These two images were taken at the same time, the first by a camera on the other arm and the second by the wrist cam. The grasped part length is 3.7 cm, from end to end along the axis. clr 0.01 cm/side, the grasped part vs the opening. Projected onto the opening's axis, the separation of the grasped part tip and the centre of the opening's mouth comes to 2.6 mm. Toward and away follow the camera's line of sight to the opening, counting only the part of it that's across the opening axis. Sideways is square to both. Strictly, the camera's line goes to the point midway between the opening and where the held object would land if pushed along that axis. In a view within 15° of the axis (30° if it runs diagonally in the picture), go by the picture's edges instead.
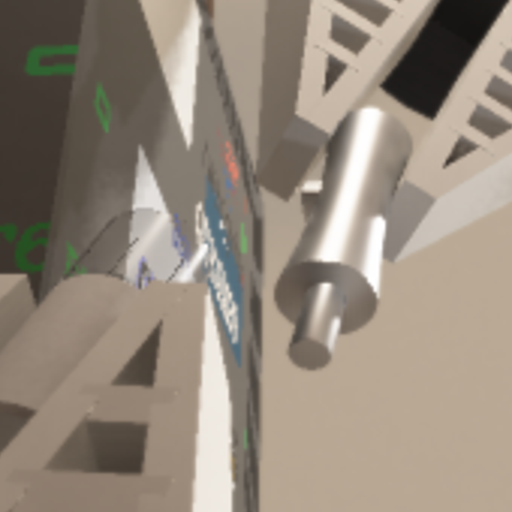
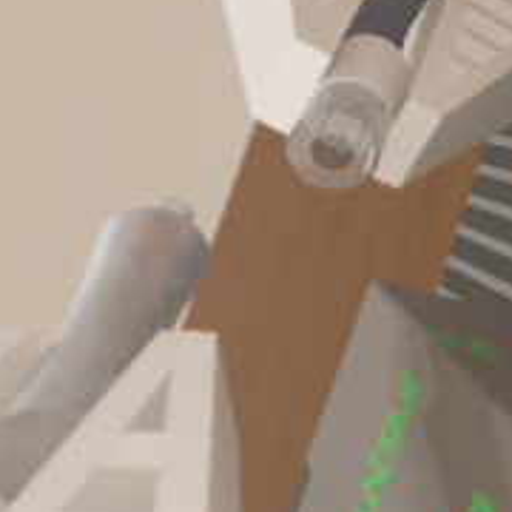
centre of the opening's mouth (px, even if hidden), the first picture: (158, 252)
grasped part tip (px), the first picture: (309, 355)
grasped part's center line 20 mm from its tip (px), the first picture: (346, 227)
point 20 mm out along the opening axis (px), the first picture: (239, 140)
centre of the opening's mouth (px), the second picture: (332, 153)
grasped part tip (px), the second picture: (173, 212)
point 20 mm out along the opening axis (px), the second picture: (287, 255)
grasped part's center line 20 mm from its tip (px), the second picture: (120, 324)
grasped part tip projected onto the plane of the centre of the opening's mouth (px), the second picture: (181, 200)
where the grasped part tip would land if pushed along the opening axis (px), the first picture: (301, 373)
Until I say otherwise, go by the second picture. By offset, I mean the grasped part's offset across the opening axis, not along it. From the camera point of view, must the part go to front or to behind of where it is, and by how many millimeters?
To front, 13.8 mm
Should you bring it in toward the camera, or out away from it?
In toward the camera
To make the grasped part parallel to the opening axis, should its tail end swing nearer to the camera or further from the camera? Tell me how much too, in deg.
further, 4°
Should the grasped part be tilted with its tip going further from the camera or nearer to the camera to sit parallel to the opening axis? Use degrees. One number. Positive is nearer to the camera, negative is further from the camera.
4
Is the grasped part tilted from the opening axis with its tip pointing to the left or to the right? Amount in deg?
left, 5°
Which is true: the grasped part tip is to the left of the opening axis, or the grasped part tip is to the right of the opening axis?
left
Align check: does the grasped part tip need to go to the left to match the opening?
no
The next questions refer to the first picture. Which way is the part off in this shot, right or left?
It's off to the right.
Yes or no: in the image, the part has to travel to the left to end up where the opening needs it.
Yes
